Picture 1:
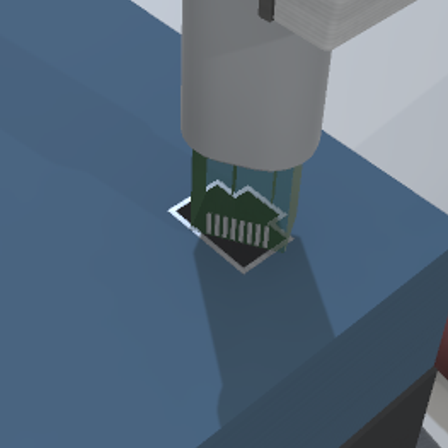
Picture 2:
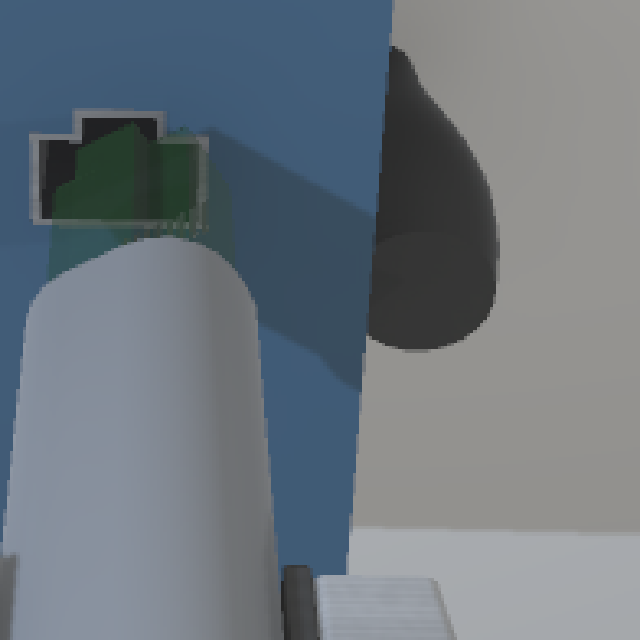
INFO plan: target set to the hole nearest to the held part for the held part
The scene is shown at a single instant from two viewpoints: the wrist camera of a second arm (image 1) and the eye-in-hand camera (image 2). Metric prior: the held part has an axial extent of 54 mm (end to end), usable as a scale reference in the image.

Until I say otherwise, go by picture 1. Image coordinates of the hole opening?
(230, 224)
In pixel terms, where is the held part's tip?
(243, 223)
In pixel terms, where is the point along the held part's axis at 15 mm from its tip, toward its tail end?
(250, 131)
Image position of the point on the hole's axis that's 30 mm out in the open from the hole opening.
(241, 26)
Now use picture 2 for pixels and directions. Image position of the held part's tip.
(142, 186)
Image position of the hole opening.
(118, 181)
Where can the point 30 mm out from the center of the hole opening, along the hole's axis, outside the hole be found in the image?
(108, 476)
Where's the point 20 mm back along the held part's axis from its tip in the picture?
(140, 370)
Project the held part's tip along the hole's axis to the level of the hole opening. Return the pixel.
(142, 176)
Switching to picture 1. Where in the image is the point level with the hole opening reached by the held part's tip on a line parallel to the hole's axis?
(243, 231)
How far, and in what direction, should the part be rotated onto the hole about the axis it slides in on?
31 degrees clockwise
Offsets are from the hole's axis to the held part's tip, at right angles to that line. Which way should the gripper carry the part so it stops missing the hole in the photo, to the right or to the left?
It should carry it to the left.
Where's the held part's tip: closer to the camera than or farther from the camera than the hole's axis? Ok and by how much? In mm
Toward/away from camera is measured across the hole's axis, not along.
0.9 mm closer
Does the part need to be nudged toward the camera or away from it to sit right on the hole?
Away from it
